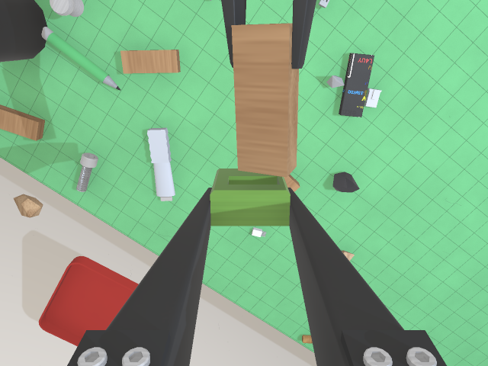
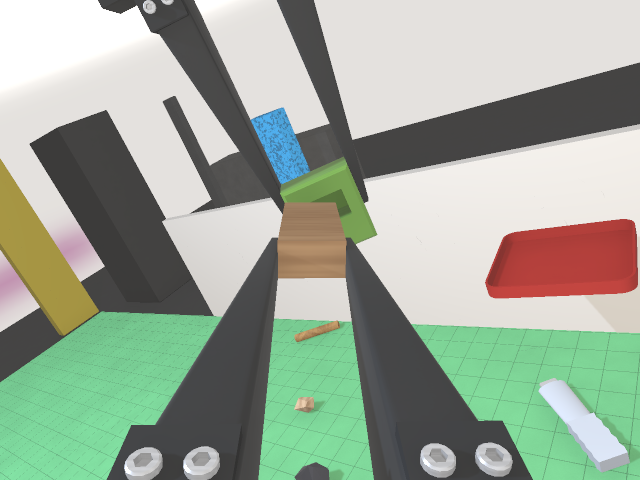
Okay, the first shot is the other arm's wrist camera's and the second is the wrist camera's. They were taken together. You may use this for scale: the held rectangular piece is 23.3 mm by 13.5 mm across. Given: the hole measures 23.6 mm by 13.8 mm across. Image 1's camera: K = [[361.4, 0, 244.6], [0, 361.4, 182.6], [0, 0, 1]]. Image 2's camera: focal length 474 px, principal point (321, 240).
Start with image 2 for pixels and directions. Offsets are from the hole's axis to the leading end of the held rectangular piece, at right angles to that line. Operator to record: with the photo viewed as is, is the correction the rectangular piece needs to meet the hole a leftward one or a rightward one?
Rightward

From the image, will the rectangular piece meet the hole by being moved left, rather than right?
No

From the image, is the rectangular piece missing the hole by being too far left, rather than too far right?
Yes

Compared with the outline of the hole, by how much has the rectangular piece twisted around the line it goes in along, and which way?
Clockwise, 25°.

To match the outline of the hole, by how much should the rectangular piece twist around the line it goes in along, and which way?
Anticlockwise, 25°.

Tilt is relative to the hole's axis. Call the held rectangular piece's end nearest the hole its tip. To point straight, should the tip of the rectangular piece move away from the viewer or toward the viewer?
toward

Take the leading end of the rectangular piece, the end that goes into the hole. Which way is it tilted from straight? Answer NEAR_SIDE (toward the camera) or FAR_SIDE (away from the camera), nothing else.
FAR_SIDE
